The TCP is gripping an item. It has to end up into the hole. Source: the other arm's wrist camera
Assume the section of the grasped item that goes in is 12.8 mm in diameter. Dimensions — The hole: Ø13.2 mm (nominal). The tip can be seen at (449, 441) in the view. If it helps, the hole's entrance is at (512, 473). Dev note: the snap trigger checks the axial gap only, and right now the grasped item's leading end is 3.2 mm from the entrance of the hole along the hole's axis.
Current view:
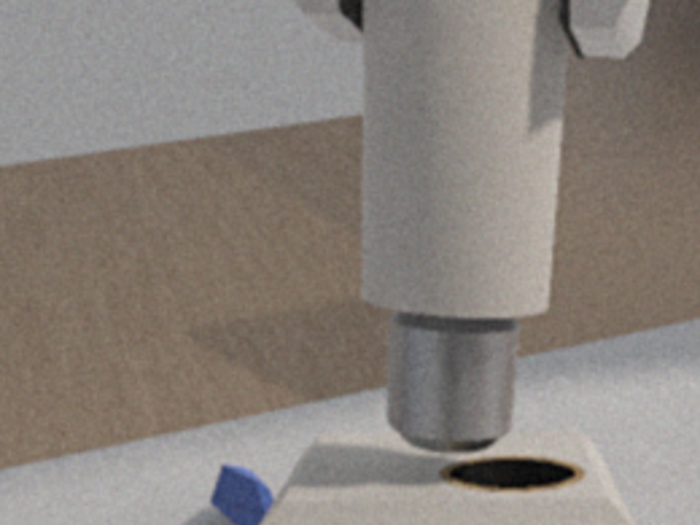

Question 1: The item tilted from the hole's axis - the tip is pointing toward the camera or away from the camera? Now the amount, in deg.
Away, 3°
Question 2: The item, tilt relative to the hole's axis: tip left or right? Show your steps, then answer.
Tip at (449, 441)
30 mm back along its center line: (462, 119)
If it were straight, that would be at (442, 119)
The difference has a component of 21.0 px right
At about 10.96 px/mm, that's 21.0 / 10.96 = 1.9 mm
Its tail end leans asin(1.9 / 30) = 4° that way, so its tip points left
Answer: Left
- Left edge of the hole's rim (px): (448, 473)
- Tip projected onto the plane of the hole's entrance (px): (449, 472)
